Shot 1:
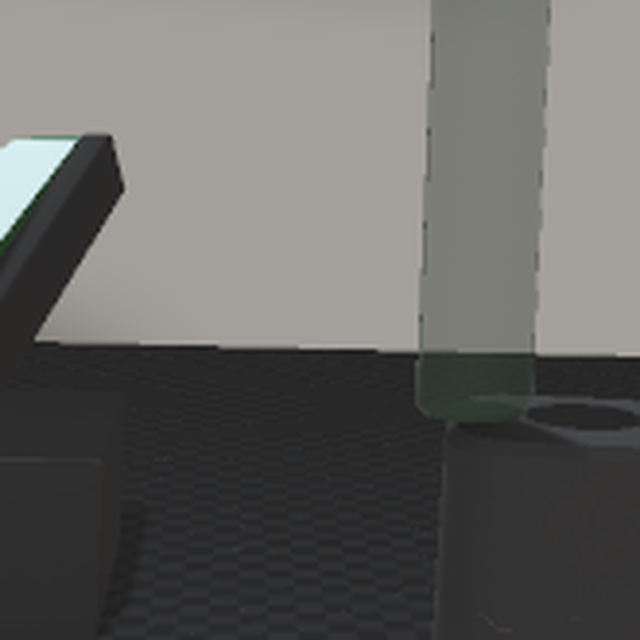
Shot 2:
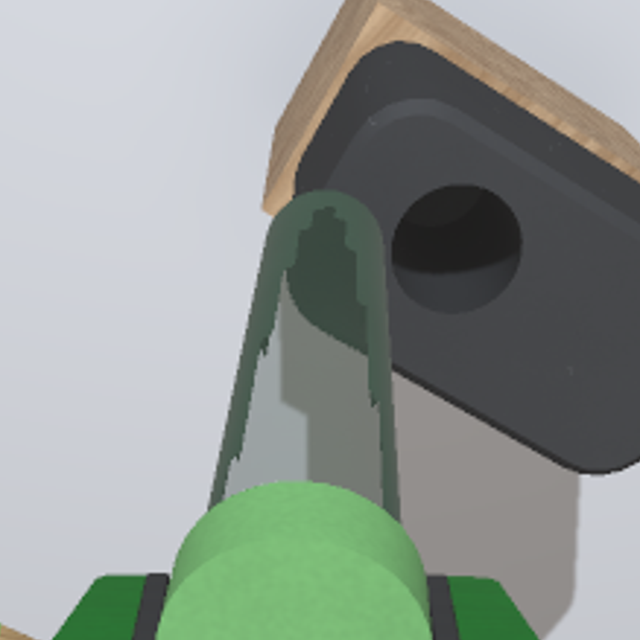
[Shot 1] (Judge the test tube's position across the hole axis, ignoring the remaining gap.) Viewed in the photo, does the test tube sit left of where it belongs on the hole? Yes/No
Yes
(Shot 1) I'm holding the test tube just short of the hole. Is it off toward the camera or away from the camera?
It's off toward the camera.
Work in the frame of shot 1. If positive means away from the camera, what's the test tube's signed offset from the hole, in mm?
-9.2 mm
